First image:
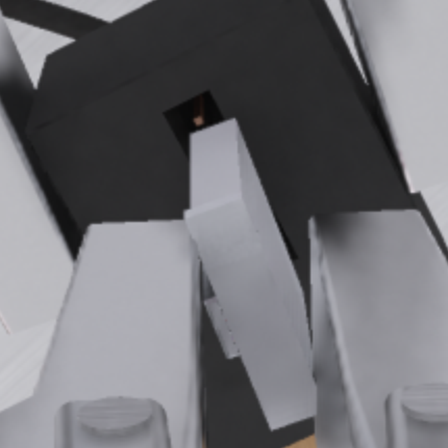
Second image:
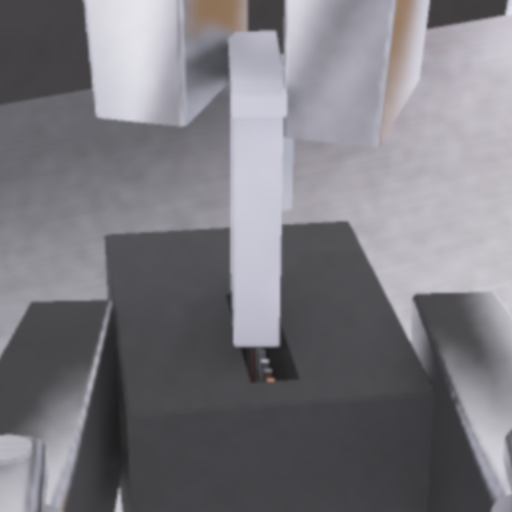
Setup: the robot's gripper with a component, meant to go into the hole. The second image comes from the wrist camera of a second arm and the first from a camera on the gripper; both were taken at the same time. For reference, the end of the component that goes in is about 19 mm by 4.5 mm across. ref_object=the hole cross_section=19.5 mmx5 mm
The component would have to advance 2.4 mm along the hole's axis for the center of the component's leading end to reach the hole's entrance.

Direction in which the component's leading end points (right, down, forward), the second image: [0.00, 0.87, 0.49]
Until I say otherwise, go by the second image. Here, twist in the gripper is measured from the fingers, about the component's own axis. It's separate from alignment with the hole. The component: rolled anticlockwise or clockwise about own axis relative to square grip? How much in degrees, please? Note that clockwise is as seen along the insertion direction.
Anticlockwise, 18°
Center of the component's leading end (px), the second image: (253, 304)
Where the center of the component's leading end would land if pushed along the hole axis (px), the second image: (253, 324)
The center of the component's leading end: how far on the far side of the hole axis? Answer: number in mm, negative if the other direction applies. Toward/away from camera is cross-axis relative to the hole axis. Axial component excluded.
2
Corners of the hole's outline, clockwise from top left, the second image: (225, 294), (269, 291), (300, 379), (250, 383)
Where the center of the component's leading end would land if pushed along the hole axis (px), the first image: (246, 205)
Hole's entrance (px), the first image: (231, 186)
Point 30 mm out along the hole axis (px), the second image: (263, 59)
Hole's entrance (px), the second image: (260, 334)
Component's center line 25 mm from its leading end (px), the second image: (255, 78)
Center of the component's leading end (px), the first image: (247, 213)
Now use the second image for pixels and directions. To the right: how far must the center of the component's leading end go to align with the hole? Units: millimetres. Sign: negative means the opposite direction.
1
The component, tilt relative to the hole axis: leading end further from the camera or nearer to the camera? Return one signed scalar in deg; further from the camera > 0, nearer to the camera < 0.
0
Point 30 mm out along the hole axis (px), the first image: (239, 299)
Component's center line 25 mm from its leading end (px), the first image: (256, 309)
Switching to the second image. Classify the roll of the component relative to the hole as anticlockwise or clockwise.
Clockwise
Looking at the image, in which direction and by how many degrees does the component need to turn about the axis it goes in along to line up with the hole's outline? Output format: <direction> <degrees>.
counterclockwise 6
